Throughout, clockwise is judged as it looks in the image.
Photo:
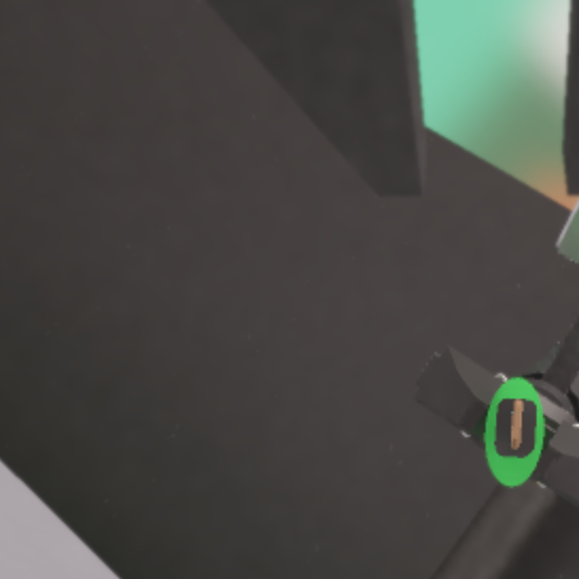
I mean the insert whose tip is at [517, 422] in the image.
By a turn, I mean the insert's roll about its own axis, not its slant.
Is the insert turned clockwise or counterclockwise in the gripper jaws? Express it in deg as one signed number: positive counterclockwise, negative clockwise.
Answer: 29
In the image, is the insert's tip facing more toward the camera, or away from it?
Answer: toward
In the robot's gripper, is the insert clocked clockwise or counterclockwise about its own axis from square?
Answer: counterclockwise
